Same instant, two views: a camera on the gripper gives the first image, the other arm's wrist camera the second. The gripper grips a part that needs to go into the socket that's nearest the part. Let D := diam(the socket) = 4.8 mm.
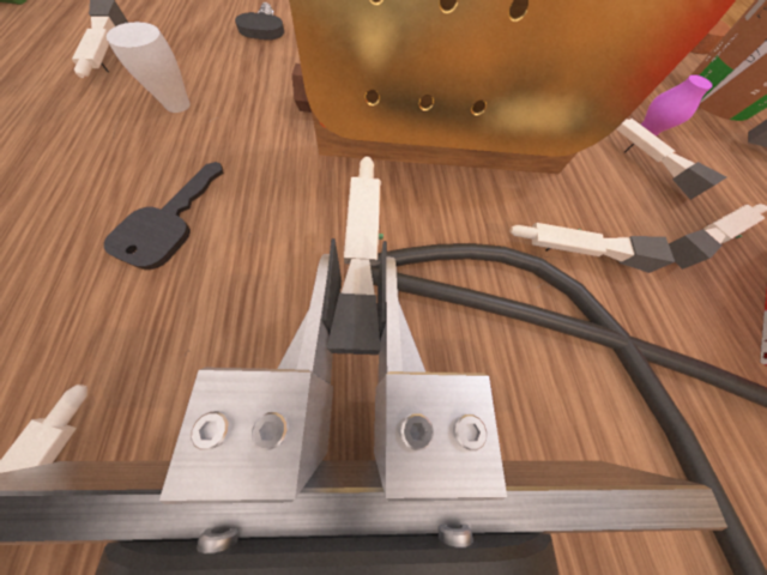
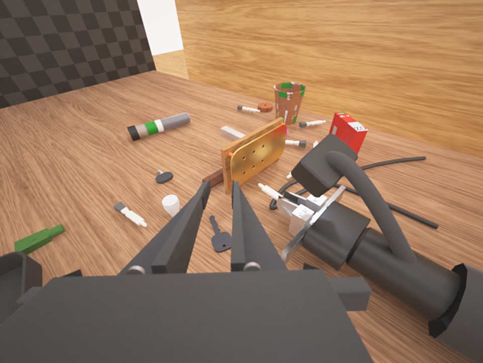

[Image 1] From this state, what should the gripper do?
Swing the part's back end 2° nearer to the camera, pivoting on its tip. Move the part 0.29 cm nearer to the camera. Then guide it straight in.
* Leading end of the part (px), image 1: [367, 159]
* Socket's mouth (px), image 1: [372, 97]
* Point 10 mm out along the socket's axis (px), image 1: [371, 115]
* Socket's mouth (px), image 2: [244, 173]
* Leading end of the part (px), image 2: [258, 184]
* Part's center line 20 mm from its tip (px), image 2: [270, 191]
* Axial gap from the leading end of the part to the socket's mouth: 2.82 cm
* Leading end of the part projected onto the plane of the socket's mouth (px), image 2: [244, 175]
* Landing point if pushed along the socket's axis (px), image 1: [370, 105]
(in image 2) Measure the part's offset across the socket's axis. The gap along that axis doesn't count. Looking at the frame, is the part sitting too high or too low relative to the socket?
Too low
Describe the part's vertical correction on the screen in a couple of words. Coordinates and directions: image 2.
Move it up
